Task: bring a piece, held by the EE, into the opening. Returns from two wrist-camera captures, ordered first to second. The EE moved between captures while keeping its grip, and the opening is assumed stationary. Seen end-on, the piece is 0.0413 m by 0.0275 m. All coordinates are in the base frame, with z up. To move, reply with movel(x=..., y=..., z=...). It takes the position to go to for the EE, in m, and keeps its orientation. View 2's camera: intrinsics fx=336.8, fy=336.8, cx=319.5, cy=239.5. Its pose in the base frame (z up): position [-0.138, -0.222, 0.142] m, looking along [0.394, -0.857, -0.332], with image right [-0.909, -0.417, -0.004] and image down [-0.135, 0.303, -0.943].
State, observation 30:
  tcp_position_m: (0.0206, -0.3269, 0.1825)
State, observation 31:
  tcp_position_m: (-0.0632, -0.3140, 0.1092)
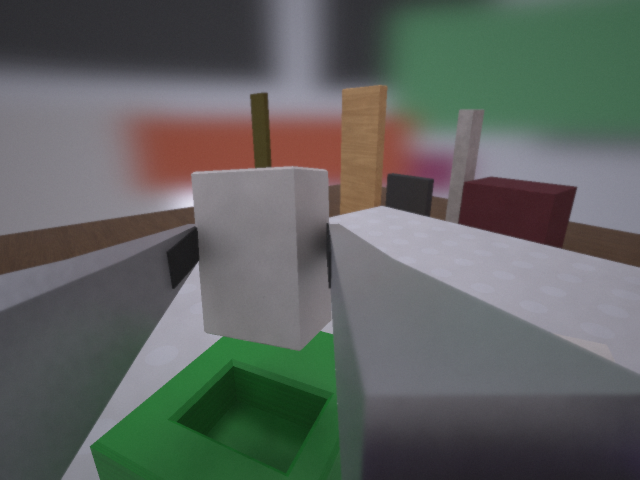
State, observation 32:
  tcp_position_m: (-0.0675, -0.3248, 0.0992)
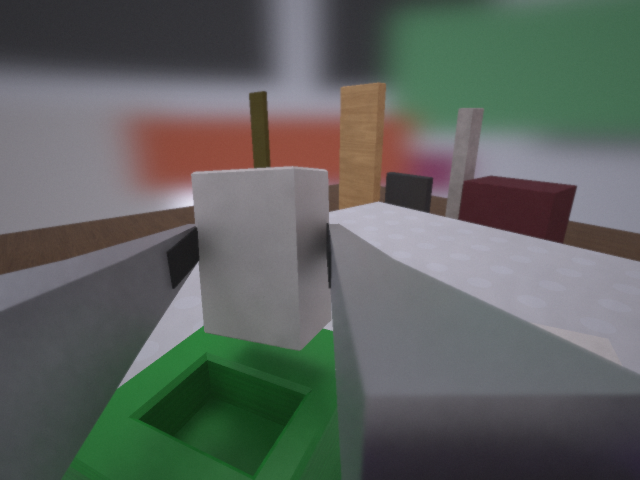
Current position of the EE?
(-0.0675, -0.3248, 0.0992)
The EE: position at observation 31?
(-0.0632, -0.3140, 0.1092)
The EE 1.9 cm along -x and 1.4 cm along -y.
movel(x=-0.0865, y=-0.3388, z=0.0992)
